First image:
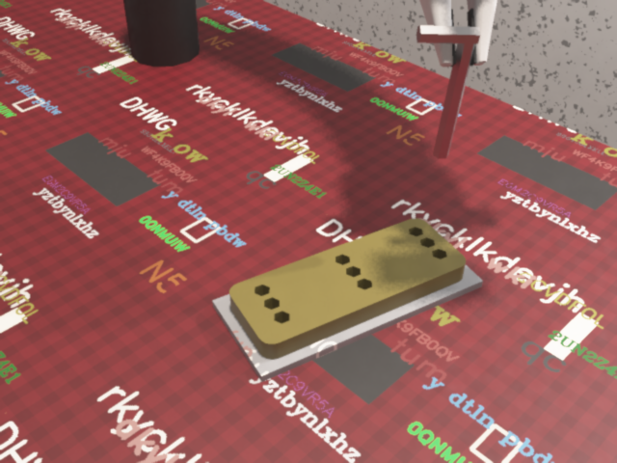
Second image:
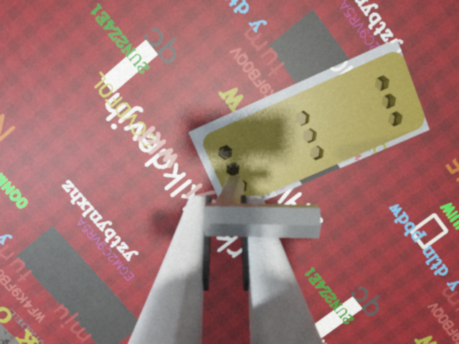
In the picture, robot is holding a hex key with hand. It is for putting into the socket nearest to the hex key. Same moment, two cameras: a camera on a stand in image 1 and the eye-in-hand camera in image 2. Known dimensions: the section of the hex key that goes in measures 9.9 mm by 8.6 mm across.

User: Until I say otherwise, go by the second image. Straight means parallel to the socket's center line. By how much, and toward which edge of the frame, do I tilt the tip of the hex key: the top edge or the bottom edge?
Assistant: 2° toward the top edge
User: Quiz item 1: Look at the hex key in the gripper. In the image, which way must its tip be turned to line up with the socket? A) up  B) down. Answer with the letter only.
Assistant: A
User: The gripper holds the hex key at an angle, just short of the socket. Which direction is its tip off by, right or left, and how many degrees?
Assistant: Right, 4 degrees
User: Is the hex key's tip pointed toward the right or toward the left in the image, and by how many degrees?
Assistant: Toward the right, 4°
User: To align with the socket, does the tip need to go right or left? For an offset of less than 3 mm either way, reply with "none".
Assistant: none
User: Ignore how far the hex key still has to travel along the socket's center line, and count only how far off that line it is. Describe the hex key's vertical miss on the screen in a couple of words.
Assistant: Too far up
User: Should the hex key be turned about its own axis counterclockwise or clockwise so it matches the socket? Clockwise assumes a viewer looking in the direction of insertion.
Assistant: counterclockwise
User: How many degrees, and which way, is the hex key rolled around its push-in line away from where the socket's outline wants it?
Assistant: 24° clockwise.
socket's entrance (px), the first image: (427, 242)
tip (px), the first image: (440, 155)
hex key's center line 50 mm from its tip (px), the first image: (457, 81)
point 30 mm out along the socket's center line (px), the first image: (432, 206)
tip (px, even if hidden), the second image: (235, 183)
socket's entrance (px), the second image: (233, 169)
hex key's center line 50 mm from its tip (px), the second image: (228, 202)
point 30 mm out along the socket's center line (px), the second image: (233, 175)
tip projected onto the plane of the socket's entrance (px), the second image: (232, 167)
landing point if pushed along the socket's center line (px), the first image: (428, 243)
